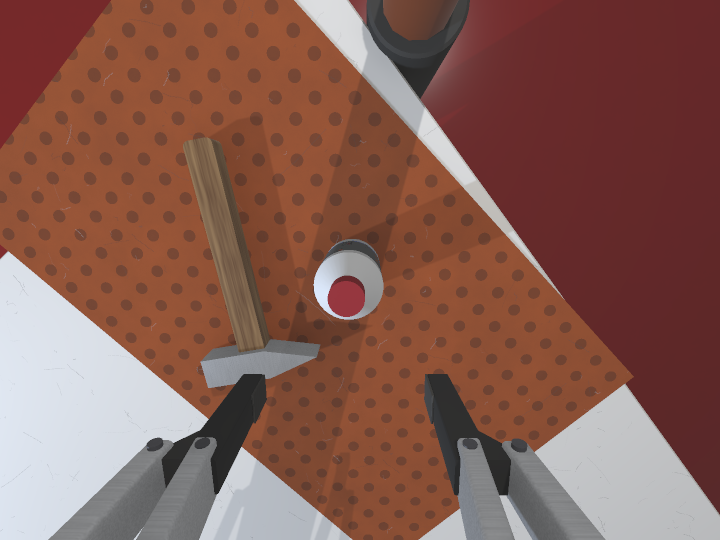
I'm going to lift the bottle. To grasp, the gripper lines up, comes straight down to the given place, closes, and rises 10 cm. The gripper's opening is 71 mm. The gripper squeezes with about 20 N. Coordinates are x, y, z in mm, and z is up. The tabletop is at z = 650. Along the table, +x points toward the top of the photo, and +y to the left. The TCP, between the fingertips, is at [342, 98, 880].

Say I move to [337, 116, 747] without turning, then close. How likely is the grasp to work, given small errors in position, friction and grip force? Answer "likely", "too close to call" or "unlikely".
too close to call
